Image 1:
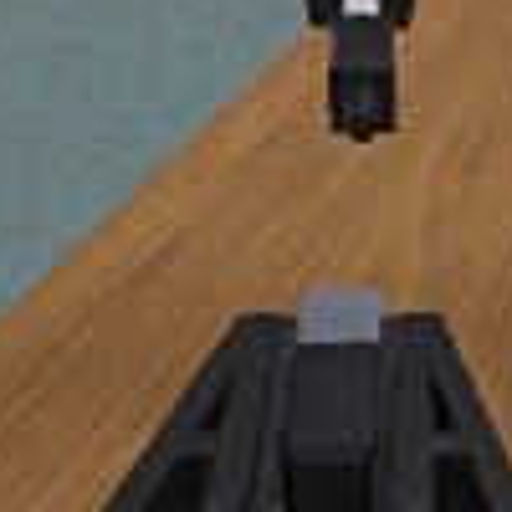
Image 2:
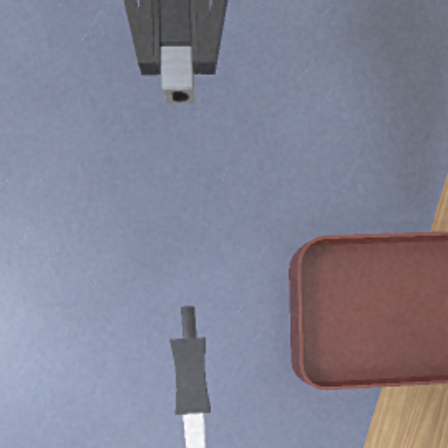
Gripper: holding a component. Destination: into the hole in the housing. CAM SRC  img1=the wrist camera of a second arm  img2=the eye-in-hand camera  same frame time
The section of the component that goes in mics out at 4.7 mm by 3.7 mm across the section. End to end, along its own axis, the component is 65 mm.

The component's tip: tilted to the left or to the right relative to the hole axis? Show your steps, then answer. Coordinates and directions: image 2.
Tip at (186, 307)
30 mm back along its center line: (193, 413)
If it were straight, that would be at (189, 413)
The difference has a component of 4.4 px to the right
At about 3.5 px/mm, that's 4.4 / 3.5 = 1.3 mm
Its tail end leans asin(1.3 / 30) = 2° that way, so its tip points to the left
=> left

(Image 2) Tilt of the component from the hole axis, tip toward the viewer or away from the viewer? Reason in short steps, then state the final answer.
If it were straight, the component would be seen about 85° from end-on
It's seen about 83° from end-on
Its tail end leans 85 - 83 = 2° toward the viewer, so its tip points away from the viewer
=> away

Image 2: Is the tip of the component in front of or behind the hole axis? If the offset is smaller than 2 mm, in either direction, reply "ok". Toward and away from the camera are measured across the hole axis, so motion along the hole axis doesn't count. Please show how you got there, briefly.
Image 2: tip at (186, 307), hole at (178, 96)
Image 1: tip at (363, 129), hole at (343, 323)
Let g be the gap along the axis, d the offset away from image 2's camera, and s the offset to the right in image 2
s ≈ 0.2 mm
In image 2 it looks 50.1 mm out along the axis: 0.9 g + 0.44 d = 50.1
In image 1 it looks 26.0 mm out along the axis: 0.52 g - 0.84 d - 0.15 s = 26.0
Solving: g = 54.4 mm, d = 2.7 mm
=> behind
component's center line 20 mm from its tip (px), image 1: (362, 69)
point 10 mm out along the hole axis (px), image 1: (348, 273)
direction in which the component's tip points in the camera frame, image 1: [0.07, 0.42, -0.90]
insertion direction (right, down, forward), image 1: [0.02, 0.39, -0.92]
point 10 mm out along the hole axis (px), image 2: (180, 136)
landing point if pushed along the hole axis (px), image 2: (179, 101)
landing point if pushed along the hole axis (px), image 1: (344, 346)
